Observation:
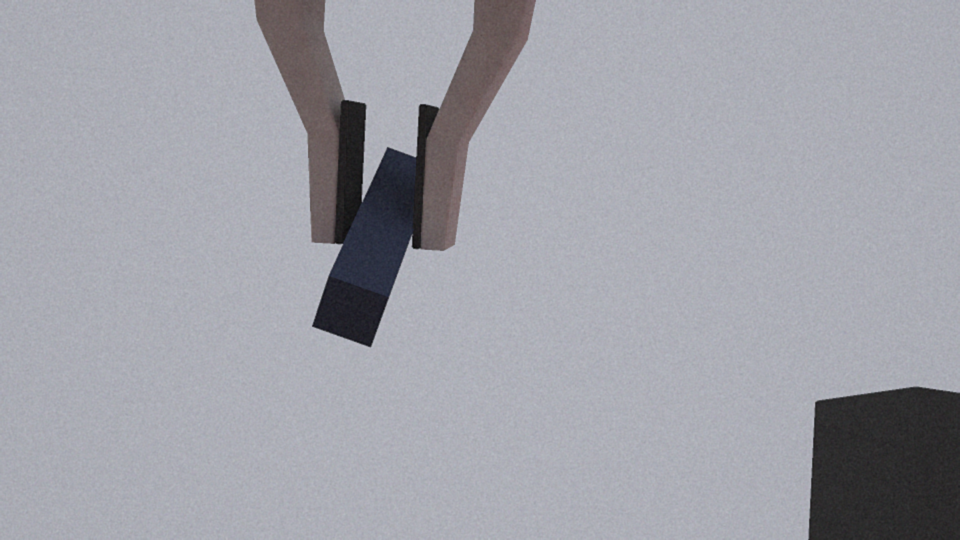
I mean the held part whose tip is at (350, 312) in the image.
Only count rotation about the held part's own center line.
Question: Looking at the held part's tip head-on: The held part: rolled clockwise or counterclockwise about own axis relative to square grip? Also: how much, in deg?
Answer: clockwise, 18°
